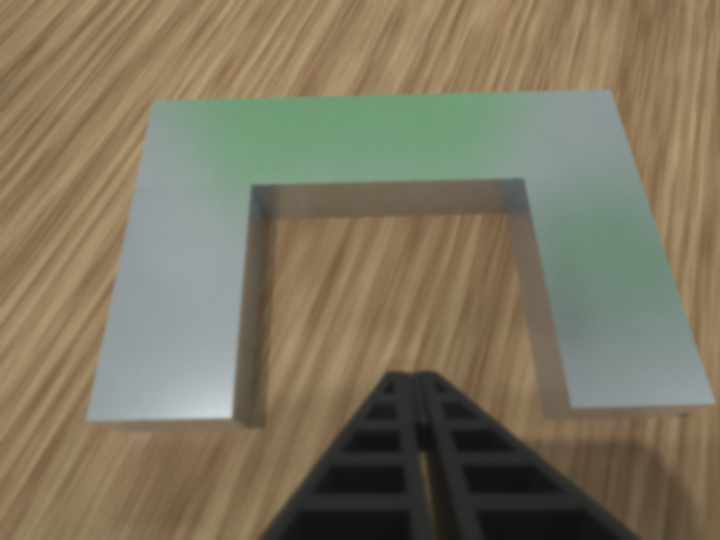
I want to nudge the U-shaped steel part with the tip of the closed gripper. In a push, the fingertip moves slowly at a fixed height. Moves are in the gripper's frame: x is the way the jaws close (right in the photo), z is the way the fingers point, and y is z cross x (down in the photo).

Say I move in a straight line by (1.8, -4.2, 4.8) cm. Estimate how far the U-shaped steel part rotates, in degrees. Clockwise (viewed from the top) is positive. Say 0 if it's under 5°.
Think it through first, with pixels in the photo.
The push goes from (410, 386) to (466, 143).
In the photo, it goes mostly up.
The center of mass is at (387, 218). Projected to the push's height, it's at (387, 212).
The push's line passes right of the center of mass.
Pushing up, right of the center of mass, turns it counterclockwise.
Answer: -9

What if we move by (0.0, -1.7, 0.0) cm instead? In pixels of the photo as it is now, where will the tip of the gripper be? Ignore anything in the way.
(413, 311)
